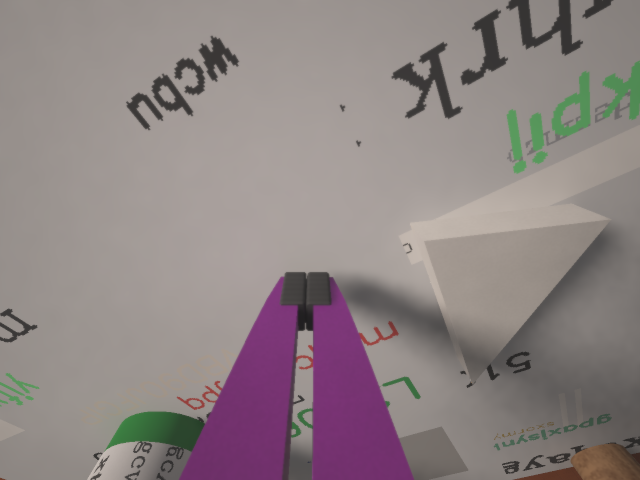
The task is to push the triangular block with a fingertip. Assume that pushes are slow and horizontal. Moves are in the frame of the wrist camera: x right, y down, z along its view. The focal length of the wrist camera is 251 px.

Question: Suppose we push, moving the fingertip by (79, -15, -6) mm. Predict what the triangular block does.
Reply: It slides, and turns clockwise by about 60° (seen from above).
